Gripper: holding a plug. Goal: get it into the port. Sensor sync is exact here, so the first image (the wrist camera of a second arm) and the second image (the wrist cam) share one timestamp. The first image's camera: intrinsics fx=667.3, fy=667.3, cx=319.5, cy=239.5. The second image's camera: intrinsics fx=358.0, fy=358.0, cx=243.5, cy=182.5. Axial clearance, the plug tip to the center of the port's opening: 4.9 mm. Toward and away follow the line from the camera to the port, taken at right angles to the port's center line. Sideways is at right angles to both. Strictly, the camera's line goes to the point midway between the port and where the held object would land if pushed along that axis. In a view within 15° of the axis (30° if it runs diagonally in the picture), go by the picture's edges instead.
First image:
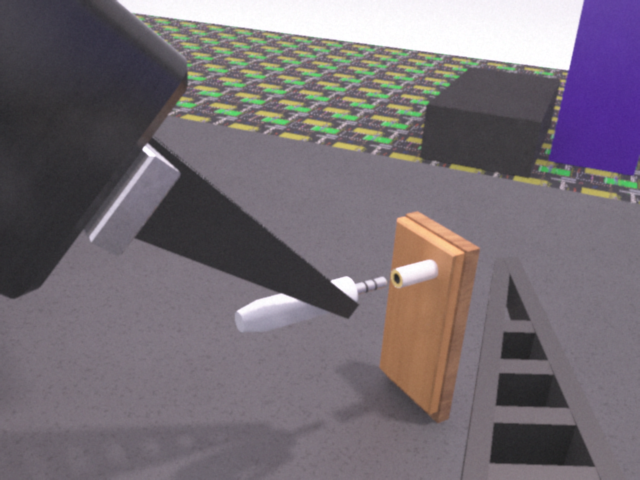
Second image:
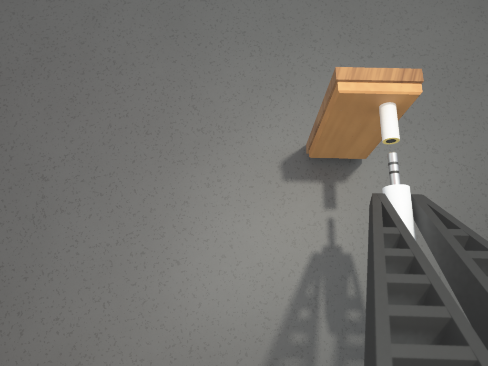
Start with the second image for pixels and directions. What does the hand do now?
It's lined up and straight, so guide it straight in.
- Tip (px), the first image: (384, 281)
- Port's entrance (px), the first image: (396, 278)
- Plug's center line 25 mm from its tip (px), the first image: (319, 299)
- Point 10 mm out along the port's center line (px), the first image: (372, 285)
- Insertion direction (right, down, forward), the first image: [0.85, -0.19, 0.49]
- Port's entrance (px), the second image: (391, 141)
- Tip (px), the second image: (392, 152)
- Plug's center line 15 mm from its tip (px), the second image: (396, 190)
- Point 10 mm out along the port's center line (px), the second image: (393, 165)
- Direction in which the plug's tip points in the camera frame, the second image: [0.03, -0.95, 0.31]
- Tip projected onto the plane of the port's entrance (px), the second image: (390, 141)
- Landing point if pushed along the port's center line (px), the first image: (396, 278)
